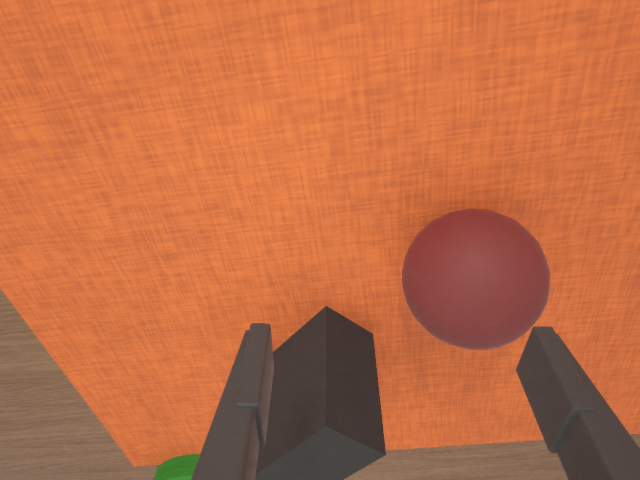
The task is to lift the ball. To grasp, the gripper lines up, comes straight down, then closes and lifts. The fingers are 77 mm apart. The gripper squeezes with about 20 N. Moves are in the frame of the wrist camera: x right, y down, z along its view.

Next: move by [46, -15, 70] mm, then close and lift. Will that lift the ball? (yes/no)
yes
